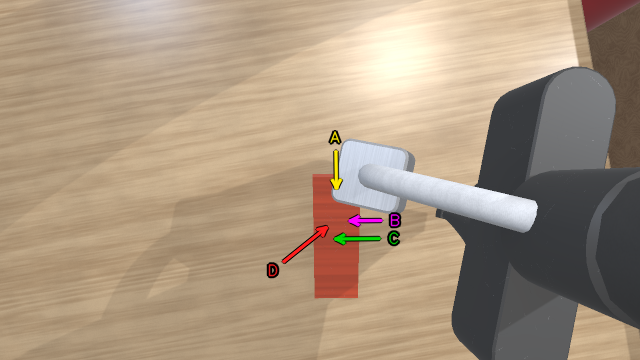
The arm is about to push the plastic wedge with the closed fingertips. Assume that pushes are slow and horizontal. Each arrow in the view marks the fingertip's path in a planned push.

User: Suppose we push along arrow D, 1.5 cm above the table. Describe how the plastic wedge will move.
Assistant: It slides, and turns counterclockwise by about 15° (seen from above).

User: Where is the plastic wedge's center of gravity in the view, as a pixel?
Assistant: (335, 219)
